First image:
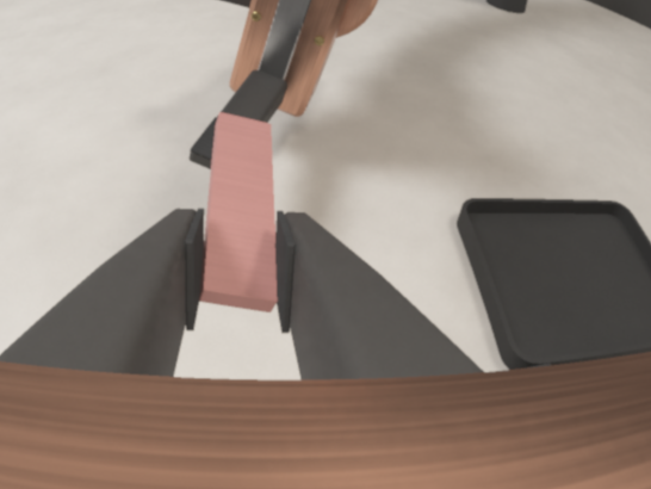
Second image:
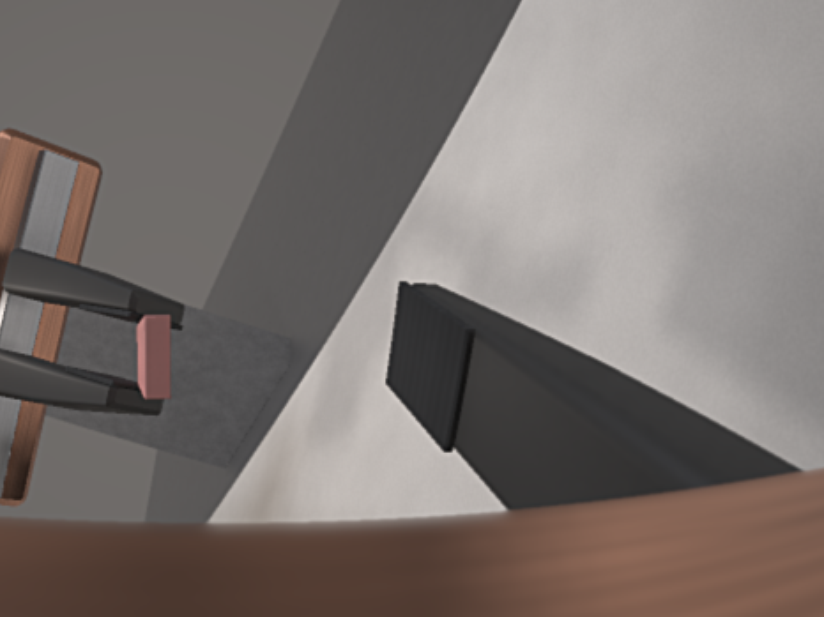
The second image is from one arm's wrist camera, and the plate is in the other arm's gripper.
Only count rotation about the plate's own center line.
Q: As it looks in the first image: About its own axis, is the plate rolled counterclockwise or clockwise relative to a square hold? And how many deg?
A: Clockwise, 13 degrees
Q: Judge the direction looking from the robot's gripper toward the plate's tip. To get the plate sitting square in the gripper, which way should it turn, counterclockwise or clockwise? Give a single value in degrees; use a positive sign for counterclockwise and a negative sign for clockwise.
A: 13
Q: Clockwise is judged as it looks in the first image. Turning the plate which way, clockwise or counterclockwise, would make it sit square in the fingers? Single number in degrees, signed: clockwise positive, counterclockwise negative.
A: -13
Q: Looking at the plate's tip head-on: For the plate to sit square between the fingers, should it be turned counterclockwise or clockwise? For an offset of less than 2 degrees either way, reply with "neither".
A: Clockwise
